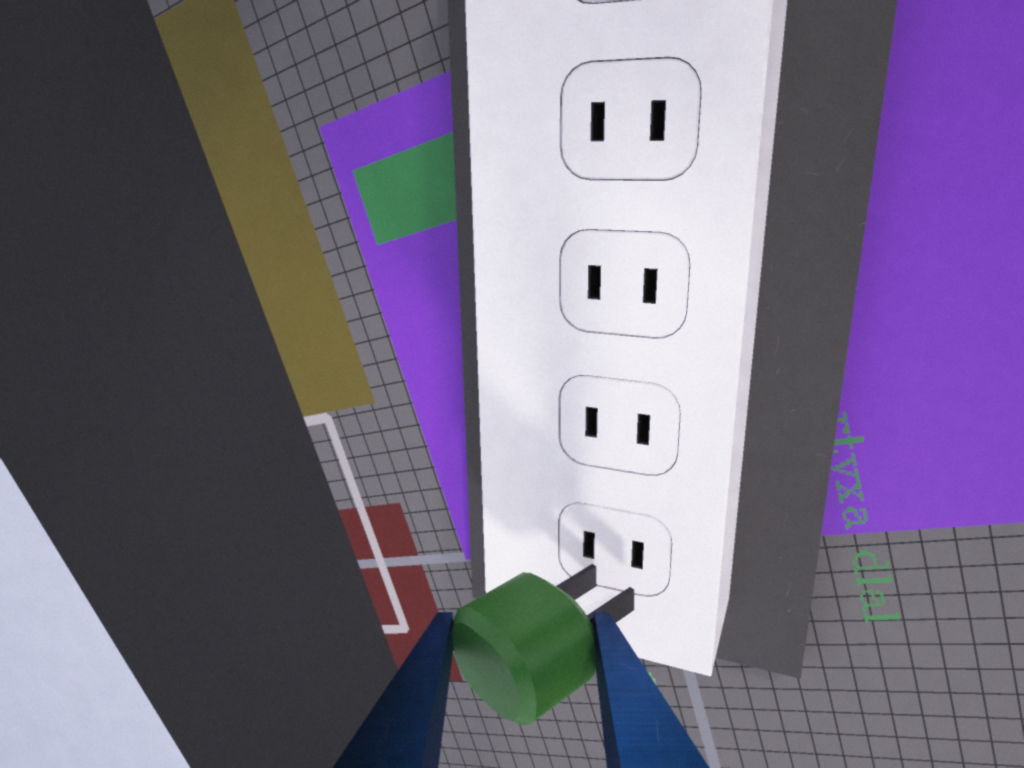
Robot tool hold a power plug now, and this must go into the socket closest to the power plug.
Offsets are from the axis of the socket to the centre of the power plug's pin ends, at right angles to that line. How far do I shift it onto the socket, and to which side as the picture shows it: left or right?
4 mm to the left
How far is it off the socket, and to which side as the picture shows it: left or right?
4 mm to the right
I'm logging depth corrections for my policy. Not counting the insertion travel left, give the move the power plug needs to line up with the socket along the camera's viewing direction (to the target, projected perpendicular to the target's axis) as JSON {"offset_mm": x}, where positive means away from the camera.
{"offset_mm": -6}
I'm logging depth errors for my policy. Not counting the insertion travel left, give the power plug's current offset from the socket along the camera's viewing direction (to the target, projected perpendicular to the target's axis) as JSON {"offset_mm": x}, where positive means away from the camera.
{"offset_mm": 6}
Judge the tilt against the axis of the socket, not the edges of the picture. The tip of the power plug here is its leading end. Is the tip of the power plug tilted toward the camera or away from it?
toward
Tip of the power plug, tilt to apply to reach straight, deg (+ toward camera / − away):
-14°
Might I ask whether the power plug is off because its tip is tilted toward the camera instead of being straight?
Yes
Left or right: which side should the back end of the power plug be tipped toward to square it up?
Right
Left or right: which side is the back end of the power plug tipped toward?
Left
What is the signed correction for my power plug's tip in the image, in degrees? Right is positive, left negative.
-24°
